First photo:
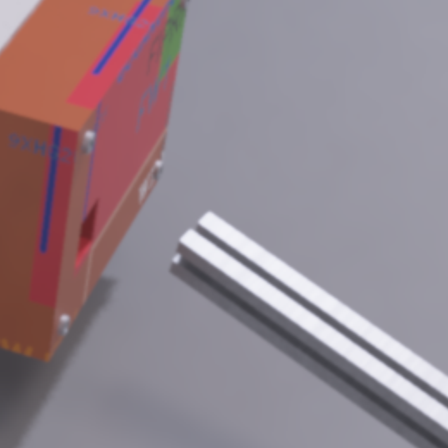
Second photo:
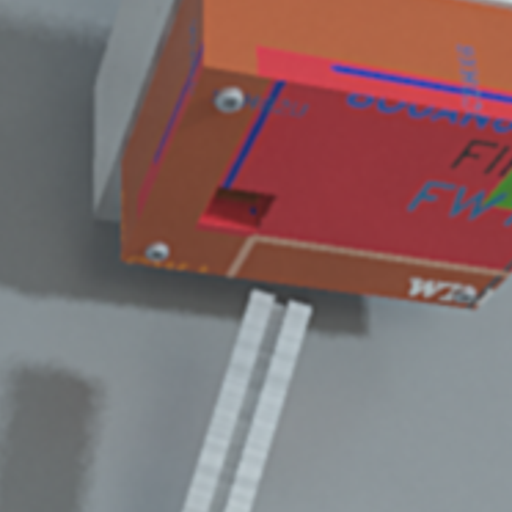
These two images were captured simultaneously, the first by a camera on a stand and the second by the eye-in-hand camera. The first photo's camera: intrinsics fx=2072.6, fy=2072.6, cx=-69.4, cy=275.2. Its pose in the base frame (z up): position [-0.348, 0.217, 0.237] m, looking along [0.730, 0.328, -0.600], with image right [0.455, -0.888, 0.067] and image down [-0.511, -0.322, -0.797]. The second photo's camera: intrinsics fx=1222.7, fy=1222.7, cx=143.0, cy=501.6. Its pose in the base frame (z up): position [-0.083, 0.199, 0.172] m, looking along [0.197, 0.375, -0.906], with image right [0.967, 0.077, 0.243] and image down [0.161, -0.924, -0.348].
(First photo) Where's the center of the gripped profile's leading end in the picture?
(189, 241)

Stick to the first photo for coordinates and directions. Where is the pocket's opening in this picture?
(87, 232)

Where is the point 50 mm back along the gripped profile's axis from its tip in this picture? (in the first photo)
(401, 391)

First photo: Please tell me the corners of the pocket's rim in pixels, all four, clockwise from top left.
(98, 197), (92, 240), (75, 268), (81, 225)

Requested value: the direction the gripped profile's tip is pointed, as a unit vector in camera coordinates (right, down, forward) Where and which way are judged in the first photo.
[-0.76, -0.57, 0.33]

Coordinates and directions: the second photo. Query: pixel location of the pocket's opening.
(237, 209)

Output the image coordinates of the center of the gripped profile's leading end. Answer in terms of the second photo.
(278, 310)

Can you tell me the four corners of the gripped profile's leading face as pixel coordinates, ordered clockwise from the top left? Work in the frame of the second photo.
(253, 290), (311, 307), (302, 329), (247, 312)

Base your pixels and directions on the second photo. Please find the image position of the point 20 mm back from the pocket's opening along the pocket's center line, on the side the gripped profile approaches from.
(241, 311)

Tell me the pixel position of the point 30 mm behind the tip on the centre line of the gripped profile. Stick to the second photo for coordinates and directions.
(227, 475)

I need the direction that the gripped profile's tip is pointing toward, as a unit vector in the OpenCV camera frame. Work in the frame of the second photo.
[0.30, -0.93, 0.21]

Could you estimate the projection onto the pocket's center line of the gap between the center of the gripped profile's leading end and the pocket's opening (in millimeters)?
19 mm

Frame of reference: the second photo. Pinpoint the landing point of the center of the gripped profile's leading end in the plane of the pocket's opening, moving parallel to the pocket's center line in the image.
(274, 214)

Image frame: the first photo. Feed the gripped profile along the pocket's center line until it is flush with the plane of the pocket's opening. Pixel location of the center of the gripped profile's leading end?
(98, 215)

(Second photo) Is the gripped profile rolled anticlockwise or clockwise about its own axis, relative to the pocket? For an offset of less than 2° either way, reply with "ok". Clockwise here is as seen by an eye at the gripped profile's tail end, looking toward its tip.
anticlockwise

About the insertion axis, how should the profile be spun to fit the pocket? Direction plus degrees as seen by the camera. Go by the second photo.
CW 11.6°

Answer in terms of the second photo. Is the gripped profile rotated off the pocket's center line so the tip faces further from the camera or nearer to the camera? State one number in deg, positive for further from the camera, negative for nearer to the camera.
-6.1

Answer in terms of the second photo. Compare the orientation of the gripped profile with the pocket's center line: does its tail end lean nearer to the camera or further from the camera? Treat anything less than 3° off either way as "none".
further

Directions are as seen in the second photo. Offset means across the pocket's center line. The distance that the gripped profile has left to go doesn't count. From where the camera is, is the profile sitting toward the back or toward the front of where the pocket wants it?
back

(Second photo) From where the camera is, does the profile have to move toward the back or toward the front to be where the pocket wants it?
front

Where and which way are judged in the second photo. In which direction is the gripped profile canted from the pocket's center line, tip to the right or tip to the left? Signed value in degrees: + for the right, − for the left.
18.3

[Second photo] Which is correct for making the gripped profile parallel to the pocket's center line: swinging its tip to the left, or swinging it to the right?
left

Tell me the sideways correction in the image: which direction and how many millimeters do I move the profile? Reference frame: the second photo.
Left, 6 mm

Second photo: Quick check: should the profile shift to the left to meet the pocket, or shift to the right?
It should shift to the left.
